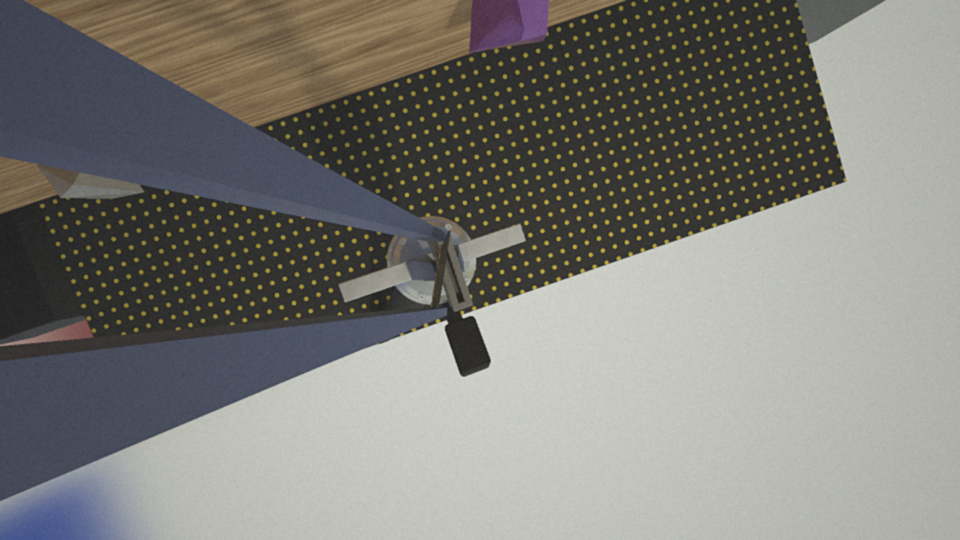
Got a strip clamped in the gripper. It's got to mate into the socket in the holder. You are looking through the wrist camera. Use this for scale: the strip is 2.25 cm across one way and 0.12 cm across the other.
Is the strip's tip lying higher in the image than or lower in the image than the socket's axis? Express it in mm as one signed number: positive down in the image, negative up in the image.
2.5
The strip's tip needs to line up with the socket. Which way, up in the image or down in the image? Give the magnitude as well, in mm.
2.5 mm up
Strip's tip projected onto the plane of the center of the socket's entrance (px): (436, 279)
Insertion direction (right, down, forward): [-0.15, -0.04, 0.99]
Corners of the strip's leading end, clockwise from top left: (439, 250), (442, 251), (433, 309), (430, 309)
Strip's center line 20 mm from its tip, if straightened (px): (439, 283)
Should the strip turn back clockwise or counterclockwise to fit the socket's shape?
counterclockwise
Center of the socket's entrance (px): (451, 272)
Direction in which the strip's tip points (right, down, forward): [-0.16, 0.12, 0.98]
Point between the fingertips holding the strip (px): (439, 274)
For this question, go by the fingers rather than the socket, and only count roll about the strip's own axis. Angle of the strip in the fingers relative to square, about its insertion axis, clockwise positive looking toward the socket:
+8°
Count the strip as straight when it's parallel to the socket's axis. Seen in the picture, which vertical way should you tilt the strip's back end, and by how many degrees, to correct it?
Down, 9°
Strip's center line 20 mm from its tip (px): (439, 274)
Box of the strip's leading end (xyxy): [430, 250, 442, 309]
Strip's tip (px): (436, 279)
